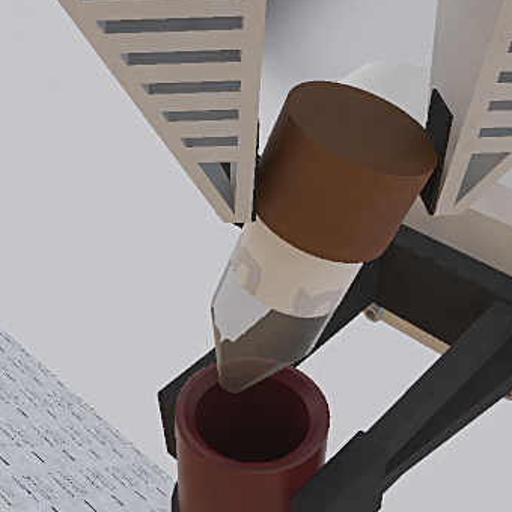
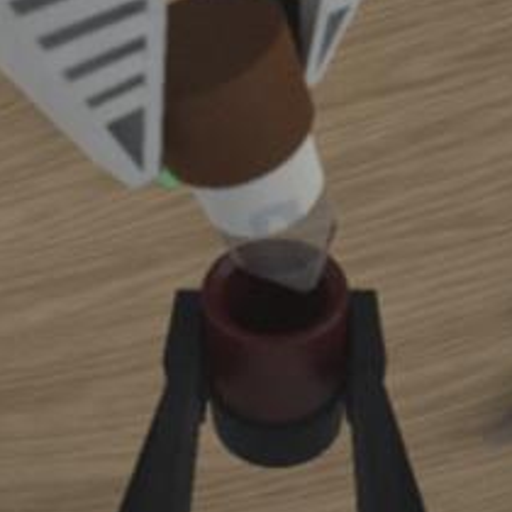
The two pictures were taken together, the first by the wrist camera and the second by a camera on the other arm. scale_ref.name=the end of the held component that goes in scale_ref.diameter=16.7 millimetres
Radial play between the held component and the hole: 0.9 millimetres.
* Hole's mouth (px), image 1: (252, 409)
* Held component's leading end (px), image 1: (231, 382)
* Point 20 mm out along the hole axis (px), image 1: (255, 314)
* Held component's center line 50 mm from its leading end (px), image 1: (362, 127)
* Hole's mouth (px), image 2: (274, 286)
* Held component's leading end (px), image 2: (305, 280)
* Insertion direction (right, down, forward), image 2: [0.02, 0.85, 0.53]
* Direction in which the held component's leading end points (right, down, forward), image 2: [0.28, 0.70, 0.65]
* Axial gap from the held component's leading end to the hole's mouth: 2.0 mm
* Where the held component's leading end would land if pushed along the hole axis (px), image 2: (305, 288)
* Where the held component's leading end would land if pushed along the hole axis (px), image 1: (231, 390)
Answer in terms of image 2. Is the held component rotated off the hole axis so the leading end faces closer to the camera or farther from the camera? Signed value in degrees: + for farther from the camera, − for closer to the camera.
11
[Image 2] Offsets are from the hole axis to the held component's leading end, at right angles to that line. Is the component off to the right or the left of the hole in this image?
The right
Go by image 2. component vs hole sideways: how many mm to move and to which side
5.1 mm, left
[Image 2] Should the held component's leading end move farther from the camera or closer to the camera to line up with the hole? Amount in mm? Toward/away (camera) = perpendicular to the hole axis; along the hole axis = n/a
Farther, 0.4 mm
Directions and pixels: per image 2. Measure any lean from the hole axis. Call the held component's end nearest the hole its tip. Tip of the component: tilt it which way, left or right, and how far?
15° to the left
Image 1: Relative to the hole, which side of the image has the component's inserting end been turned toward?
Left
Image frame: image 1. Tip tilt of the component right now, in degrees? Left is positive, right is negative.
+18°
